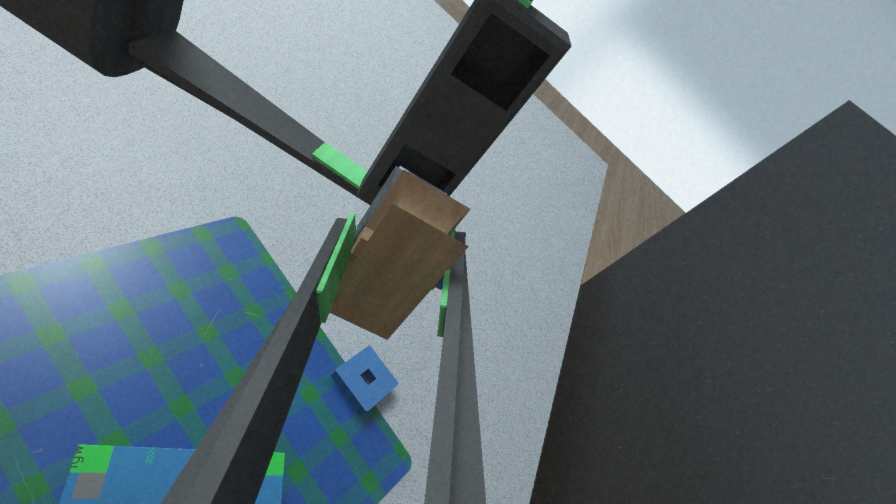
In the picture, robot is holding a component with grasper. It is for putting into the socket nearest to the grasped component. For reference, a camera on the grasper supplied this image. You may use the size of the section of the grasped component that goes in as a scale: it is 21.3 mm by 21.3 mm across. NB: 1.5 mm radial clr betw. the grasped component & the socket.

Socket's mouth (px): (416, 179)
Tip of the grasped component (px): (410, 197)
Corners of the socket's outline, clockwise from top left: (404, 143), (456, 174), (426, 211), (377, 185)
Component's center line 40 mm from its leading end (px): (394, 260)
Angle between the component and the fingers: 0.7 degrees
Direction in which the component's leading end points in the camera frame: [0.08, -0.60, 0.79]
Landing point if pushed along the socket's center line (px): (414, 182)
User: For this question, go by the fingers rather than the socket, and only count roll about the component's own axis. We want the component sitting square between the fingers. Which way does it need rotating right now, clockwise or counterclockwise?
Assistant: It needs rotating counterclockwise, by 27.8°.
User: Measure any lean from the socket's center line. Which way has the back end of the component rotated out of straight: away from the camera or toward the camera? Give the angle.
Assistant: Toward the camera, 5.2°
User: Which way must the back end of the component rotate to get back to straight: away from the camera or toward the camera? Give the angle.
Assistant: Away from the camera, 5.2°
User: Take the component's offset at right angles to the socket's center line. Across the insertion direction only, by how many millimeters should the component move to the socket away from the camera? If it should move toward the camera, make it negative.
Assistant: -1.3 mm
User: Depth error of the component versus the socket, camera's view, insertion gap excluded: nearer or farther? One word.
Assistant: farther
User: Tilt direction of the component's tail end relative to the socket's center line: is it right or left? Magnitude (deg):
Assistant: Right, 0.3 degrees
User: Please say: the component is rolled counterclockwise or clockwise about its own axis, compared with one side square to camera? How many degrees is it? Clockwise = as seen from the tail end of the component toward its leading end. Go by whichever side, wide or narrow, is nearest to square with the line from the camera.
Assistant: Clockwise, 18.0 degrees
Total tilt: 5.2 degrees
